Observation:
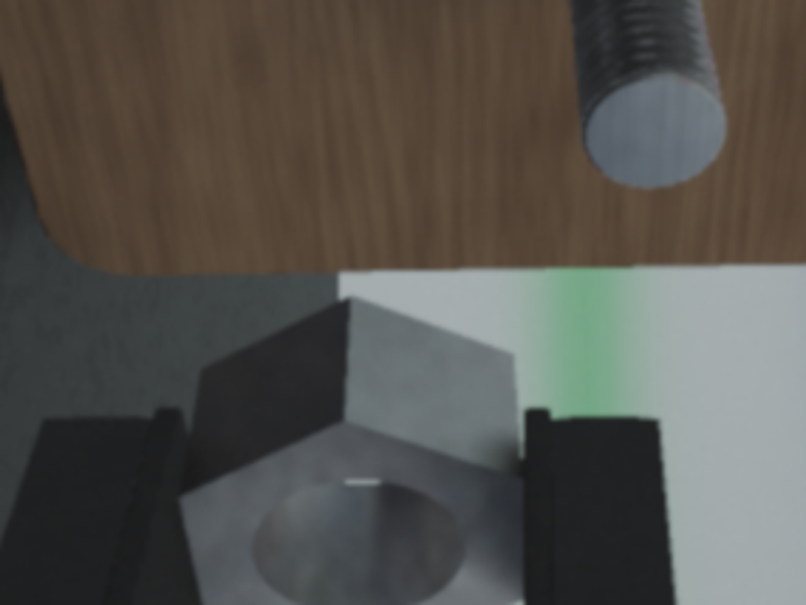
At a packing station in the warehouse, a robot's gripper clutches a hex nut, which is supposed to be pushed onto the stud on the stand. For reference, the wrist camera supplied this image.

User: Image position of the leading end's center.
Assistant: (364, 419)
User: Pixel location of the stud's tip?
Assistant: (654, 134)
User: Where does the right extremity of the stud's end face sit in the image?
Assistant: (726, 132)
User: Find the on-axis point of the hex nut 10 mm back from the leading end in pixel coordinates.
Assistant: (360, 548)
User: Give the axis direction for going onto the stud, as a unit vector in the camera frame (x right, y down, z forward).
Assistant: [-0.02, -0.61, 0.79]
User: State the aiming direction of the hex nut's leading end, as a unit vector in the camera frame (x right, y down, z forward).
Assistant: [-0.07, -0.59, 0.80]
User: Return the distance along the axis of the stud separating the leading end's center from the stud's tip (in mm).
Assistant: 28 mm
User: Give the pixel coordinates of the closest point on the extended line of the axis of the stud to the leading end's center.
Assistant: (695, 405)
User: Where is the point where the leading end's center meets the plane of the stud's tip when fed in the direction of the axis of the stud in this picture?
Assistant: (389, 146)
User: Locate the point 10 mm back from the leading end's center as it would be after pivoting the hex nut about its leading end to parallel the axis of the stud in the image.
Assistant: (352, 551)
